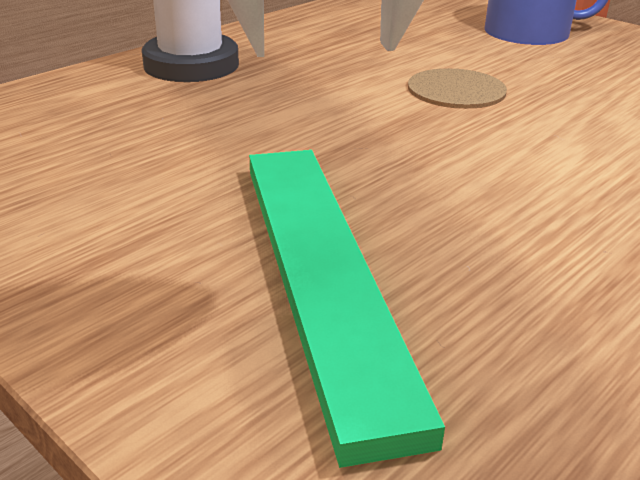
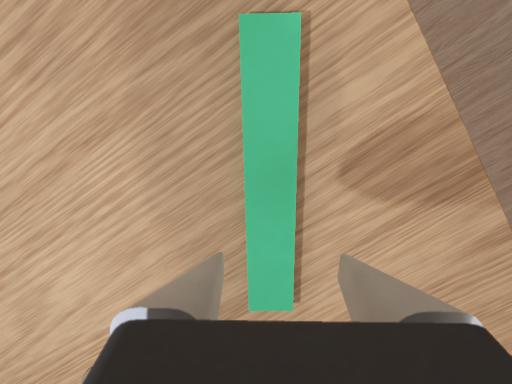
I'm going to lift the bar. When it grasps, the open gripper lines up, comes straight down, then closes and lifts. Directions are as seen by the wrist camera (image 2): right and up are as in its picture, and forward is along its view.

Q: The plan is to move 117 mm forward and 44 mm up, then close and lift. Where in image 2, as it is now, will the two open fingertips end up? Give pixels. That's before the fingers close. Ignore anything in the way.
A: [237, 184] and [302, 184]

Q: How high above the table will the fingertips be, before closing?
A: 6 mm

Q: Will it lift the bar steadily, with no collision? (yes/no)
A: yes

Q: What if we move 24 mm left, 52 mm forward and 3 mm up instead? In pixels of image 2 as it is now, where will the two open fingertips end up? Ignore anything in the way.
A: [196, 242] and [282, 244]

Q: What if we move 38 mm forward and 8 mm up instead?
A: [230, 237] and [322, 239]

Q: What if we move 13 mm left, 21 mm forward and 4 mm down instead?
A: [204, 264] and [305, 265]

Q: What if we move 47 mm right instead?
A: [317, 265] and [432, 267]
